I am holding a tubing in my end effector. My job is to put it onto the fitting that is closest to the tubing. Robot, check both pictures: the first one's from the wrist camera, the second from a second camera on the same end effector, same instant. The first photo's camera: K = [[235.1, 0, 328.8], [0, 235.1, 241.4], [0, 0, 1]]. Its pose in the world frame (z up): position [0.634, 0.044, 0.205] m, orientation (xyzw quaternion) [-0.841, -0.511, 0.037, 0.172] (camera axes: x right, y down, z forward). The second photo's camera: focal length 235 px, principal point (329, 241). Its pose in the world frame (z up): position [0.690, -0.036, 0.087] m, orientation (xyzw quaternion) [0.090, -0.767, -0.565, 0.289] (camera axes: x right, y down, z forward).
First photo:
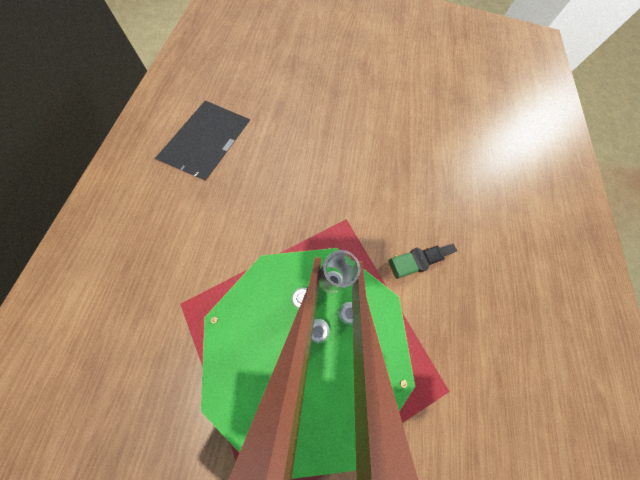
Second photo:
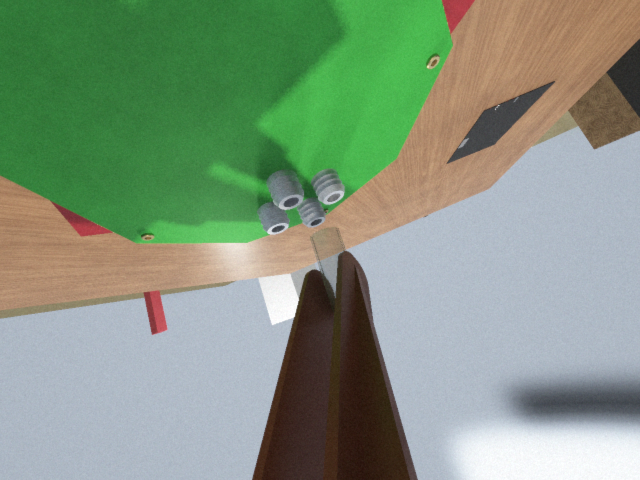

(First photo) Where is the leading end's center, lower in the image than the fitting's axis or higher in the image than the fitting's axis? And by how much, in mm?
higher, 0.7 mm
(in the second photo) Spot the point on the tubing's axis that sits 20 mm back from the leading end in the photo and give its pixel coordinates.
(335, 266)
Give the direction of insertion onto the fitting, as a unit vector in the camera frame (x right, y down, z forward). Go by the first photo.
[0.00, 0.27, 0.96]
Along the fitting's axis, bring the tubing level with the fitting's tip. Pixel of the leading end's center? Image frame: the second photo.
(318, 221)
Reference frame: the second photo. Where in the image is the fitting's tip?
(316, 222)
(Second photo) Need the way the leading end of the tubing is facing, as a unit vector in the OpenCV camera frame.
[-0.31, -0.92, 0.25]
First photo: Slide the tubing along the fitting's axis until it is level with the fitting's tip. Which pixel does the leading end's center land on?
(330, 280)
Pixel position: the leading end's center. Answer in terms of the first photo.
(331, 278)
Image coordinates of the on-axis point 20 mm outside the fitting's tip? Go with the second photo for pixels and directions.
(330, 252)
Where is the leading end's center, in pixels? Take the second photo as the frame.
(324, 233)
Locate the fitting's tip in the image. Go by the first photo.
(332, 281)
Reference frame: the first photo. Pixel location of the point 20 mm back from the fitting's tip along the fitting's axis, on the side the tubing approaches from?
(333, 277)
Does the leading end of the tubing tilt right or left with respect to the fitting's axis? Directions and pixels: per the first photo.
left
